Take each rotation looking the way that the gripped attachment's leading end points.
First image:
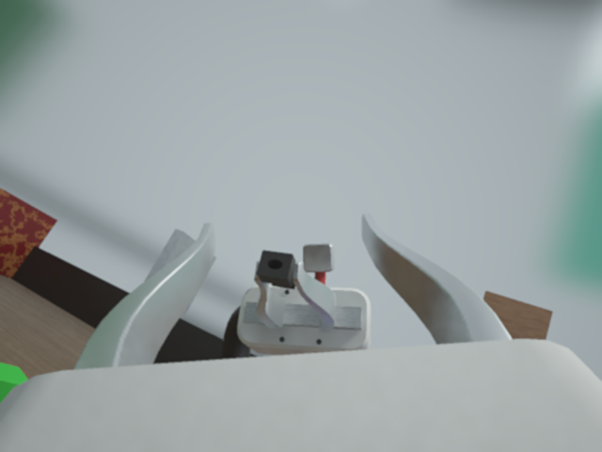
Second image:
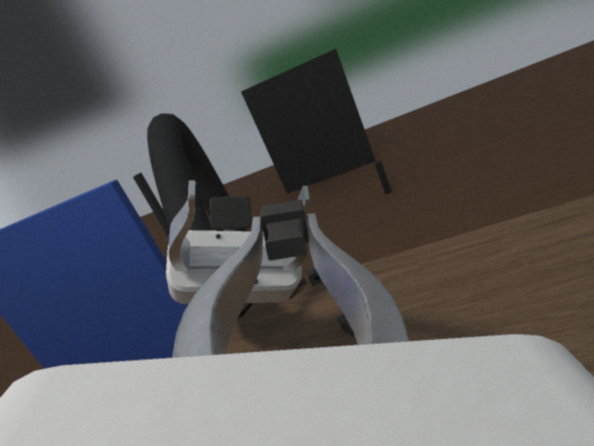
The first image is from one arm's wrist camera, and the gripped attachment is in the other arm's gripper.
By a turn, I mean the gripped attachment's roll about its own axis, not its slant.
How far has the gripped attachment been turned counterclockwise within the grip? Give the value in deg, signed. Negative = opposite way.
6
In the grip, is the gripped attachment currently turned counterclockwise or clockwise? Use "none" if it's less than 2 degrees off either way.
counterclockwise
